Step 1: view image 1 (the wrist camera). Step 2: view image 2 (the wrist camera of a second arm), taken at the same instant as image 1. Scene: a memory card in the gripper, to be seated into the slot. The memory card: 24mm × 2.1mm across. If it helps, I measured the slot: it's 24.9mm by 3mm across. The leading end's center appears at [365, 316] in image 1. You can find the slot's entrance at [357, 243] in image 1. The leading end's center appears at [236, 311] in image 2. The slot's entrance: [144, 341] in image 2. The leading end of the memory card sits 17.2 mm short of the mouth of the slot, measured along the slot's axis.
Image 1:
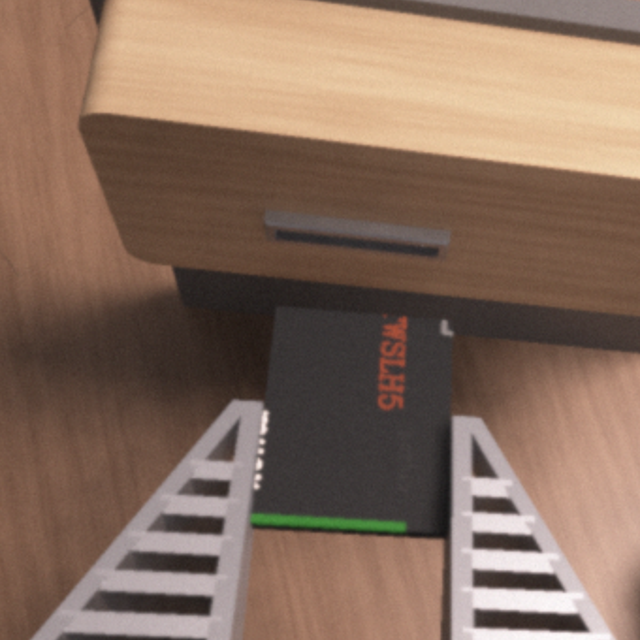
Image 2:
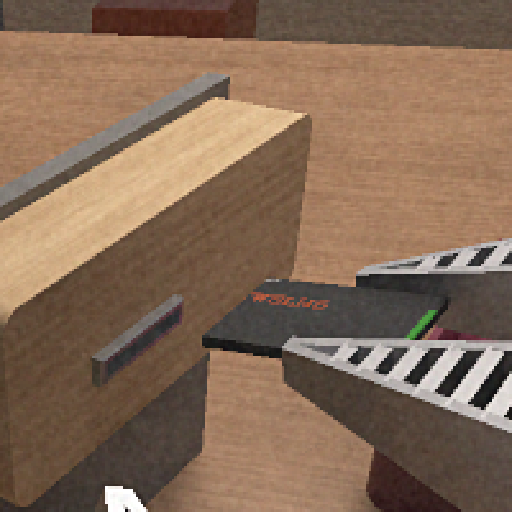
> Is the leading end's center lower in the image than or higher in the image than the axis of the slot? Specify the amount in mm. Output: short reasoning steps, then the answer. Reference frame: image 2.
Leading end at [236, 311], slot at [144, 341]
Gap along the axis ≈ 17.2 mm
Pushed straight in, it lands at [153, 285]
Its miss has a component of 55.9 px toward the top of the picture
Scale that way ≈ 5.47 px/mm
Offset = 55.9 / 5.47 = 10.2 mm
Answer: higher, 10.2 mm
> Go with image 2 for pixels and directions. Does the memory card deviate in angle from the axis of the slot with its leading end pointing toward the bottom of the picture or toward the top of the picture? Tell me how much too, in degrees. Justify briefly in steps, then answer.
Leading end at [236, 311]
30 mm back along its center line: [408, 333]
If it were straight, that would be at [403, 362]
The difference has a component of 28.8 px toward the top of the picture
At about 6.54 px/mm, that's 28.8 / 6.54 = 4.4 mm
Its rear end leans asin(4.4 / 30) = 8° that way, so its leading end points toward the bottom of the picture
Answer: down, 8 deg
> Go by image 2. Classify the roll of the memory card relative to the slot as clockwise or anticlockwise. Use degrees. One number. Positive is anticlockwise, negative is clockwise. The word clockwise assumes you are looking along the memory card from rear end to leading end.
0
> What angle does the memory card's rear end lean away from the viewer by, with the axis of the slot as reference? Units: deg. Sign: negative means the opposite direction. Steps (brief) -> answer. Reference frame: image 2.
If it were straight, the memory card would be seen about 67° from end-on
It's seen about 63° from end-on
Its rear end leans 67 - 63 = 4° toward the viewer, so its leading end points away from the viewer
Answer: -4
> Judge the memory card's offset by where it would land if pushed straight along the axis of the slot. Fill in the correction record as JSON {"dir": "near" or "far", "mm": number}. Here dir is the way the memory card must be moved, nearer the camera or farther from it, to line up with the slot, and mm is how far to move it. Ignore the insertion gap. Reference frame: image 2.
{"dir": "far", "mm": 4.1}
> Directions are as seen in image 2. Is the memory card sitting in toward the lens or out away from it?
in
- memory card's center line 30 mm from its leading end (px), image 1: [351, 516]
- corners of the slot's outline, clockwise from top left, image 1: [274, 229], [439, 248], [437, 257], [275, 239]
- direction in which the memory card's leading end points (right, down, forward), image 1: [0.00, -0.88, 0.48]
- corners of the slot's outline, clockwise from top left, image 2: [106, 364], [180, 307], [179, 320], [106, 378]
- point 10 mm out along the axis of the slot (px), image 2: [190, 357]
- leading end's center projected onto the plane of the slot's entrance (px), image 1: [375, 208]
